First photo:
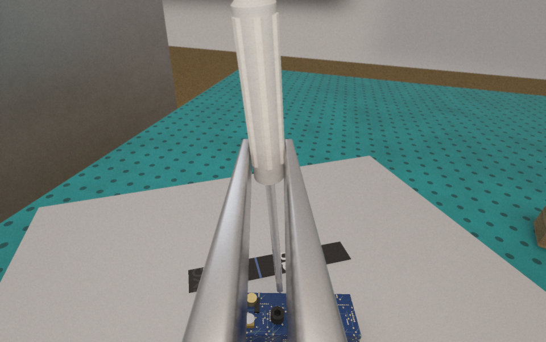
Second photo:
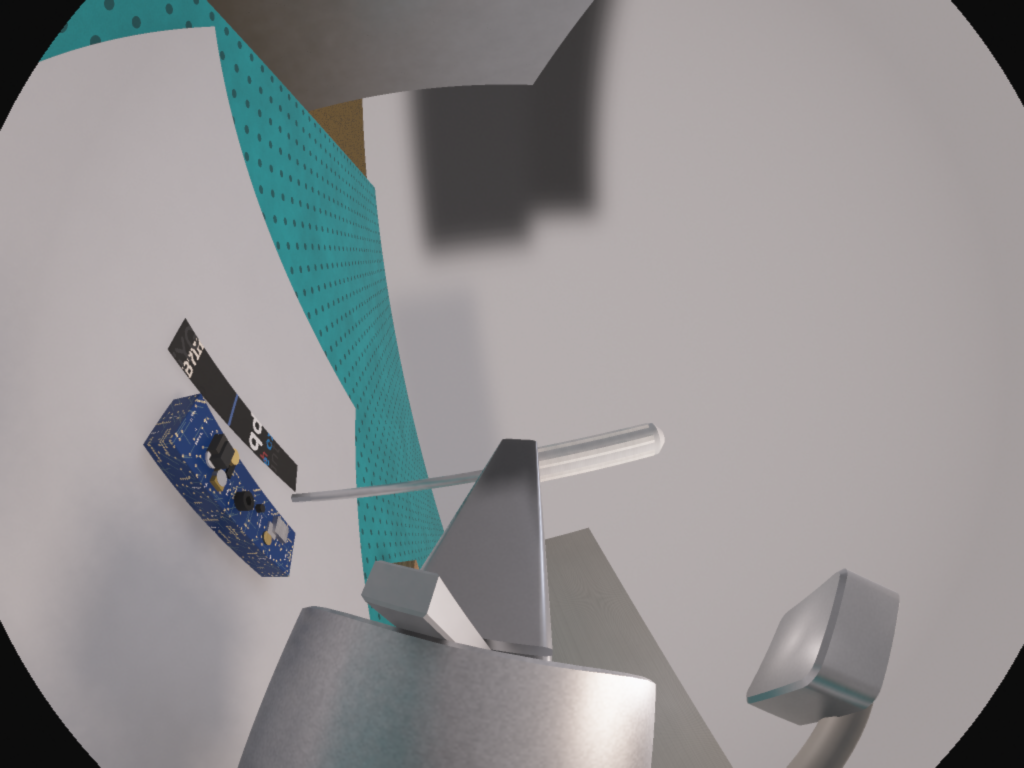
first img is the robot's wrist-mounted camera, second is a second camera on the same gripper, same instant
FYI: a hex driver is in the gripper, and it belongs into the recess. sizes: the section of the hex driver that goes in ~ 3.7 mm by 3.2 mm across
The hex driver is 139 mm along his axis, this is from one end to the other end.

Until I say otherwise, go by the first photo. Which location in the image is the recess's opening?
[277, 312]
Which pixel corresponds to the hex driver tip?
[279, 290]
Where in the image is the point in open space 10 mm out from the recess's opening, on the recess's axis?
[278, 302]
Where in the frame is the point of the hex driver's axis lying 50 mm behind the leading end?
[274, 231]
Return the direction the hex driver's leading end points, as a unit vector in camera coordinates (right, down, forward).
[0.07, 0.77, 0.63]
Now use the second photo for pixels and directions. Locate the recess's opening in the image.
[248, 500]
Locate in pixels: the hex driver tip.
[293, 498]
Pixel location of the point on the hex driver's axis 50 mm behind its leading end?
[407, 486]
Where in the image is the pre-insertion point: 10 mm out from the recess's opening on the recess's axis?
[267, 499]
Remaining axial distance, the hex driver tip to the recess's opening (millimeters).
23.0 mm
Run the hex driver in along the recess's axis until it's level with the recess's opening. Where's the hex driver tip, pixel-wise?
[248, 502]
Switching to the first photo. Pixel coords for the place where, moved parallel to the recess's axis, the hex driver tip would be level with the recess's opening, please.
[277, 314]
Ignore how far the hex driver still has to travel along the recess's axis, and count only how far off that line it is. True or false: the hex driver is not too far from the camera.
True
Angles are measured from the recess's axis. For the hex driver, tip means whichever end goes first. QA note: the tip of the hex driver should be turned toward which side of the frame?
Left
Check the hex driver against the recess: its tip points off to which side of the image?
Right
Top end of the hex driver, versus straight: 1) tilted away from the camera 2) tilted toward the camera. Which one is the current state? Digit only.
2
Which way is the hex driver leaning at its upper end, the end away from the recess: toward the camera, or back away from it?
Toward the camera
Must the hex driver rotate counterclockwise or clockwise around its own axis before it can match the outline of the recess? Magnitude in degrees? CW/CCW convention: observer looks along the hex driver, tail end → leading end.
Unclear from this view: probably between 25 degrees clockwise and 10 degrees counterclockwise. A closer look or another angle would help.
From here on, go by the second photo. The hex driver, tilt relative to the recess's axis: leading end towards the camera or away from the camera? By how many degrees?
away, 9 degrees
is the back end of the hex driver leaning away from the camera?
no
